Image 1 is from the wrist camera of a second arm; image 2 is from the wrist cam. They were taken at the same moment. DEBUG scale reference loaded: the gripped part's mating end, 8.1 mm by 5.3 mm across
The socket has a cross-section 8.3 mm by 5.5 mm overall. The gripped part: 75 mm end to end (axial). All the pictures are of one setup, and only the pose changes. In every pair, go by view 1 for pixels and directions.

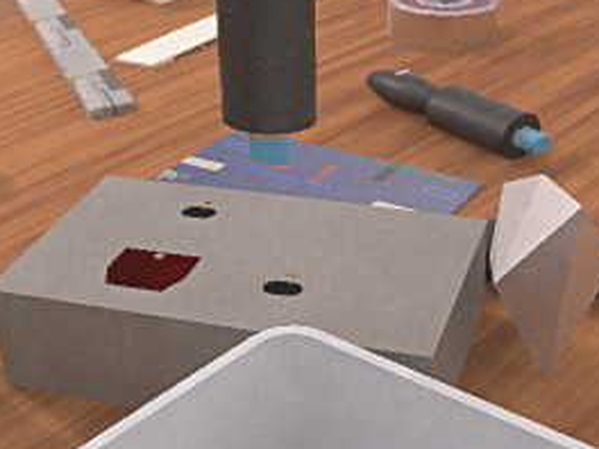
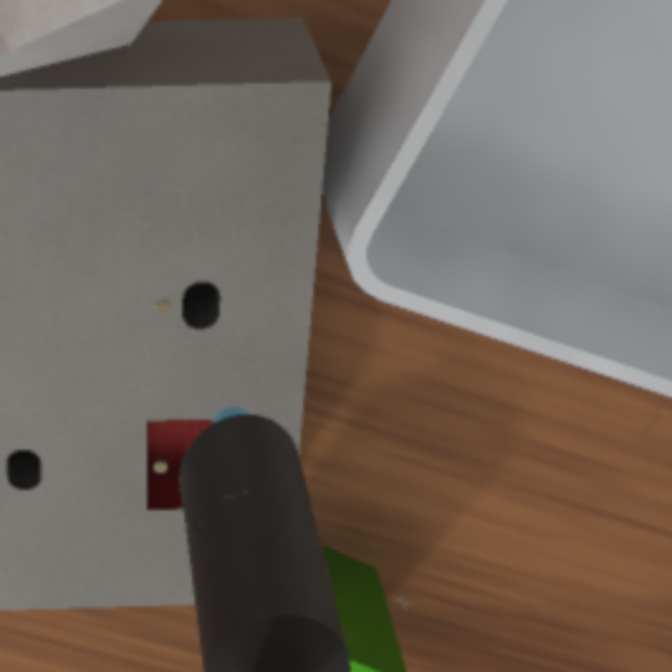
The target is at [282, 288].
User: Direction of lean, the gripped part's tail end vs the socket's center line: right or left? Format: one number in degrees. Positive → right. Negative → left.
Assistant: 0
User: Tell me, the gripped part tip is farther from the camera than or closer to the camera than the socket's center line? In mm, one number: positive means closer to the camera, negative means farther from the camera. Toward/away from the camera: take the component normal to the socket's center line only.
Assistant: 0.9
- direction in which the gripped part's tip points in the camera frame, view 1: [-0.01, 0.85, 0.53]

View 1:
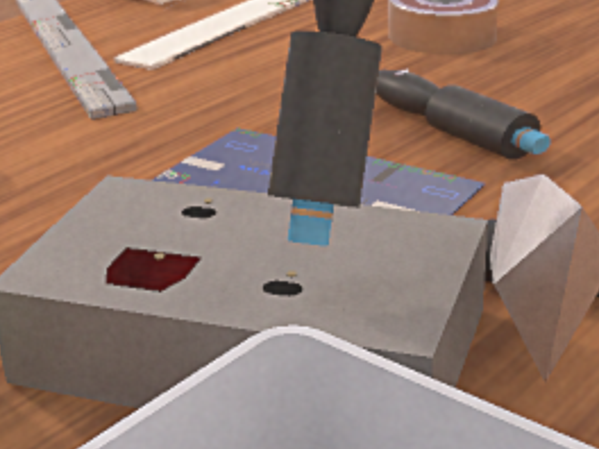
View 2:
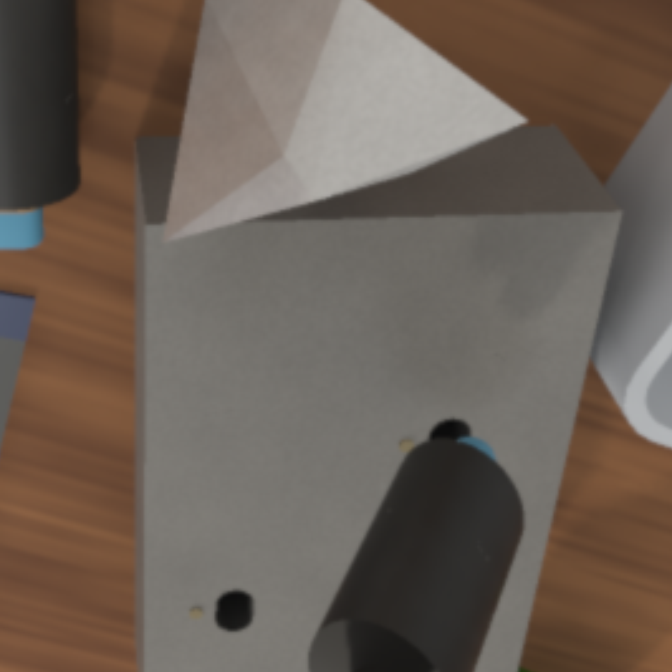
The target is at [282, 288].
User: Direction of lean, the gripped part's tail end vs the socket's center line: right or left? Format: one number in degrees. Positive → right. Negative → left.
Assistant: 10
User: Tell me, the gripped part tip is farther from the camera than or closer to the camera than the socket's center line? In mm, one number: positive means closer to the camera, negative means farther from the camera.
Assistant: 1.9
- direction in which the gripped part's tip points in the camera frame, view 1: [-0.14, 0.99, 0.07]

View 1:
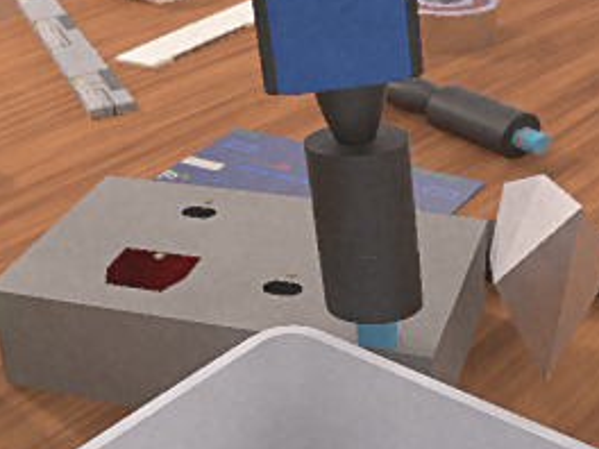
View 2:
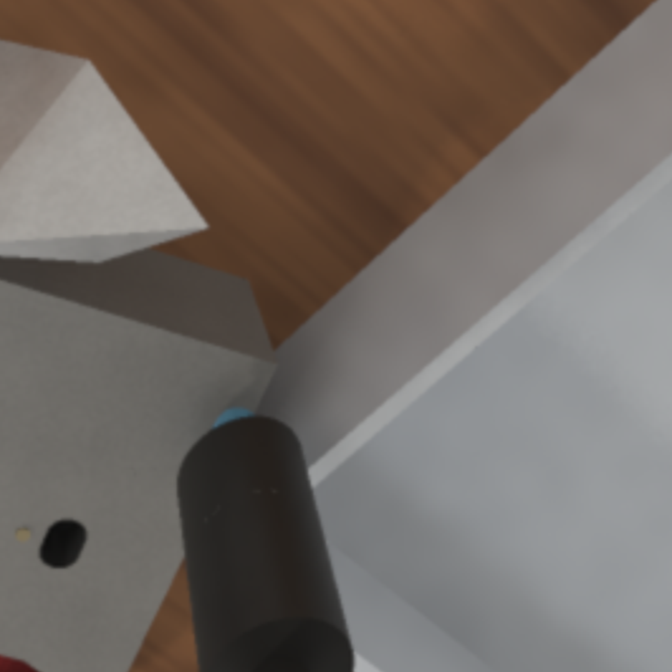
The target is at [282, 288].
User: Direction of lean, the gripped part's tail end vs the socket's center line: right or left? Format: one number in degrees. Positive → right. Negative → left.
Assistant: -5
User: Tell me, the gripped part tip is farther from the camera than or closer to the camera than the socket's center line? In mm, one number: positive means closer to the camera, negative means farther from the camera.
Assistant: 20.7
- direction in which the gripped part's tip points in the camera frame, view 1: [0.09, 0.85, 0.52]
